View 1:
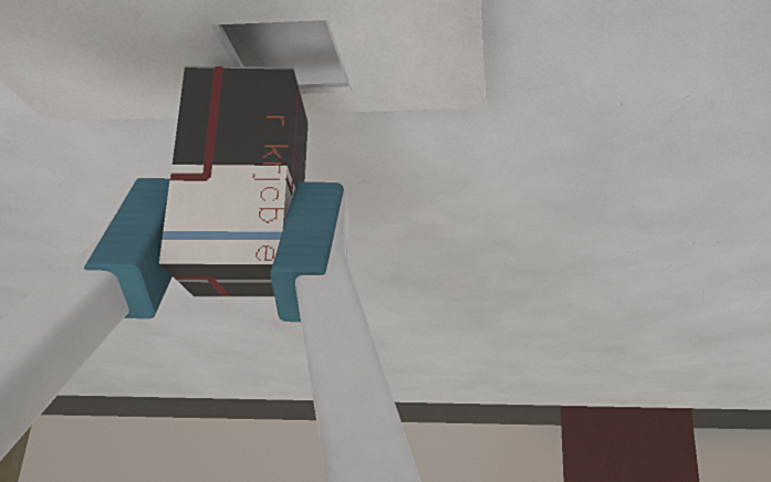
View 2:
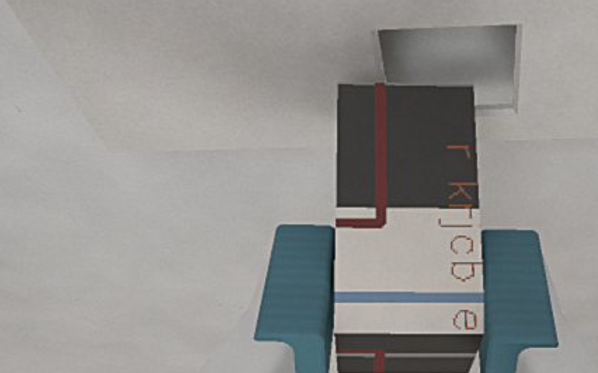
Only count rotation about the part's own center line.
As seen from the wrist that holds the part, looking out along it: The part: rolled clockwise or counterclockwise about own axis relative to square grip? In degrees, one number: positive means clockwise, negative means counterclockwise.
2
